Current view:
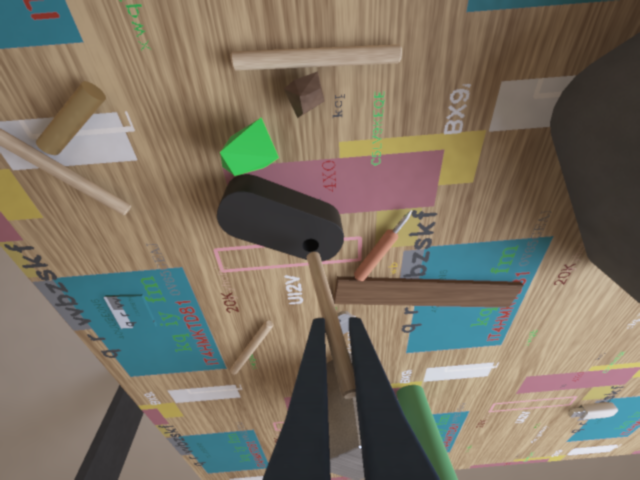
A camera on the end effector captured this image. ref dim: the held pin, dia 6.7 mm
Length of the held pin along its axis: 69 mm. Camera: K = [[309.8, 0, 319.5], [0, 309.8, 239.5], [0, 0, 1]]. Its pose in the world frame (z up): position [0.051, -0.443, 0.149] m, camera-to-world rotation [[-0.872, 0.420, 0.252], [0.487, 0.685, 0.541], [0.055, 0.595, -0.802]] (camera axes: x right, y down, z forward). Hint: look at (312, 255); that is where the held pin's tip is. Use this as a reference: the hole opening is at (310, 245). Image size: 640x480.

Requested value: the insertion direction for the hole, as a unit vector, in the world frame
[0.00, 0.00, -1.00]
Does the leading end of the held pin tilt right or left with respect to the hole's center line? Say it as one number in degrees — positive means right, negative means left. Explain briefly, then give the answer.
Leading end at (312, 255)
50 mm back along its center line: (337, 346)
If it were straight, that would be at (317, 340)
The difference has a component of 20.2 px right
At about 2.6 px/mm, that's 20.2 / 2.6 = 7.8 mm
Its rear end leans asin(7.8 / 50) = 9° that way, so its leading end points left
=> -9
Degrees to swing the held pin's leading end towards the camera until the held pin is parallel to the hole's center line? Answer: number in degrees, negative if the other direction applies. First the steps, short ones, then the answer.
If it were straight, the held pin would be seen about 39° from end-on
It's seen about 47° from end-on
Its rear end leans 47 - 39 = 8° farther from the camera, so its leading end points closer to the camera
=> -8
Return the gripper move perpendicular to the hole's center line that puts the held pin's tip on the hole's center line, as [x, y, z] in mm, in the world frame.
[0.9, -0.3, 0.0]
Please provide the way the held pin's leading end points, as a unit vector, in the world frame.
[0.08, -0.18, -0.98]
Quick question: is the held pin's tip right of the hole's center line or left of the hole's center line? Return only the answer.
Right
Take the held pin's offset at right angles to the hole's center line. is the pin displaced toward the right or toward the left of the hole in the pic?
toward the right
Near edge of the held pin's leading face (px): (312, 252)
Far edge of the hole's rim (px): (311, 252)
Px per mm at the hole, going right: 1.9
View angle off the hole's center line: 38°
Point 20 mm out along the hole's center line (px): (311, 271)
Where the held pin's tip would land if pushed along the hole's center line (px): (312, 245)
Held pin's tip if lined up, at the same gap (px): (311, 256)
